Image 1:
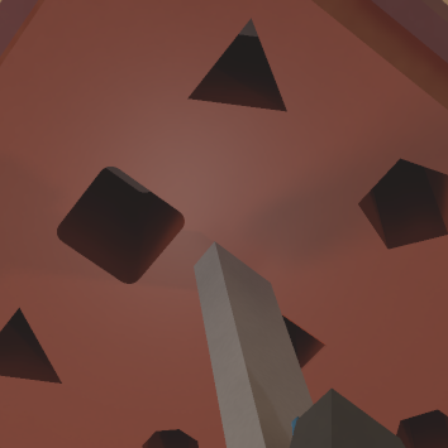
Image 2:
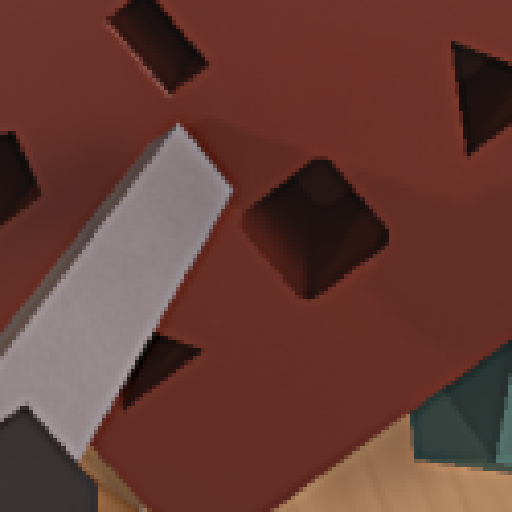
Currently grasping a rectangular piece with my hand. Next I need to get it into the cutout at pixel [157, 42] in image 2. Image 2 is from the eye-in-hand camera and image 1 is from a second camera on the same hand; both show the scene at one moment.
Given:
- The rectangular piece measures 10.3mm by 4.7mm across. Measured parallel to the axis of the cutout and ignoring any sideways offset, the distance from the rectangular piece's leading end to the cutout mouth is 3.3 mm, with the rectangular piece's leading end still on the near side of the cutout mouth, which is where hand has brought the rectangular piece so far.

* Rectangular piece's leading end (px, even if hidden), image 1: (231, 273)
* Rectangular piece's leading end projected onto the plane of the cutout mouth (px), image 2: (196, 156)

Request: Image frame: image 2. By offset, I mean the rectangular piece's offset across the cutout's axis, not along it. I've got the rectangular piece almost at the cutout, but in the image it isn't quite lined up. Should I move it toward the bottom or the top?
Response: top

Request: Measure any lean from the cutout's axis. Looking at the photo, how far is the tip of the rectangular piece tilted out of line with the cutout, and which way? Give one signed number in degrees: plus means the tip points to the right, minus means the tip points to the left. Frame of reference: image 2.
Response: 7.0°

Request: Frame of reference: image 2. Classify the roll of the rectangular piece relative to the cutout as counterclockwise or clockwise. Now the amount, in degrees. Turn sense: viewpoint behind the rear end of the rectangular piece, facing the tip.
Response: Clockwise, 1.5°

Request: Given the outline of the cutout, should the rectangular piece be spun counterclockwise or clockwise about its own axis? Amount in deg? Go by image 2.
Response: Counterclockwise, 1.5°

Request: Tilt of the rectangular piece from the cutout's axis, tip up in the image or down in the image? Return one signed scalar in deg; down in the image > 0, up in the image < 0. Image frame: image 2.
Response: -5.6

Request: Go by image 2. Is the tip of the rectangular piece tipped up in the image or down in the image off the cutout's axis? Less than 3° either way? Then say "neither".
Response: Up
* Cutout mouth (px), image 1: (281, 338)
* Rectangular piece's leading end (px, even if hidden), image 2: (192, 165)
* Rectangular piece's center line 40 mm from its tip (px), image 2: (67, 351)
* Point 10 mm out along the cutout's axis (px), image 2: (140, 62)

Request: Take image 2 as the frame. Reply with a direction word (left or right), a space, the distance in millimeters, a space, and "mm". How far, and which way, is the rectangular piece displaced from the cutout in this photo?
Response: right 4.4 mm
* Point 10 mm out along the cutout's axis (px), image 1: (284, 374)
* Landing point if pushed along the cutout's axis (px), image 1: (232, 262)
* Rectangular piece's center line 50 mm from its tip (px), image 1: (278, 446)

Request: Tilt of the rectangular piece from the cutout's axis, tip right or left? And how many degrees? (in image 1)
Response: Left, 5.9°

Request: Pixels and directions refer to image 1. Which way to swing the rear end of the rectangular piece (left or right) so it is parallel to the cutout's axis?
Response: Left
